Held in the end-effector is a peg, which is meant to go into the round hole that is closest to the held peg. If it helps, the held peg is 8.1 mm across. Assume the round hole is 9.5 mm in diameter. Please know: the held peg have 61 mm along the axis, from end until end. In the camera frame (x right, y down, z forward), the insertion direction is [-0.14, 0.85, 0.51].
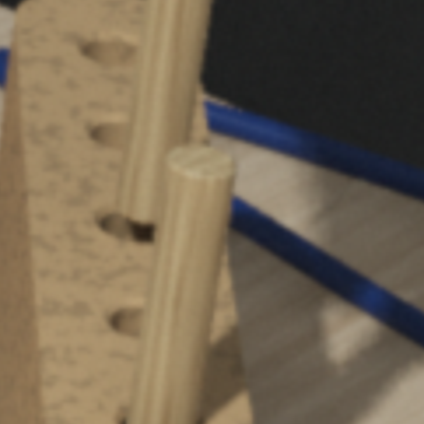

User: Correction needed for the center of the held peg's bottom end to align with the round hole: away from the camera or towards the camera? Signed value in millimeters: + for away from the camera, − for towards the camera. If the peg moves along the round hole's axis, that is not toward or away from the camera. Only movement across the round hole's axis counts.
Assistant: 0.6
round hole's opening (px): [137, 222]
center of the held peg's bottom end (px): [146, 211]
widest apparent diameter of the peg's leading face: 58 px
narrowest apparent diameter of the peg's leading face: 26 px
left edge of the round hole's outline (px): [100, 217]
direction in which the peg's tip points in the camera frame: [-0.14, 0.85, 0.51]
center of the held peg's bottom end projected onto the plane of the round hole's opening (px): [144, 225]
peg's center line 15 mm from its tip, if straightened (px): [162, 104]
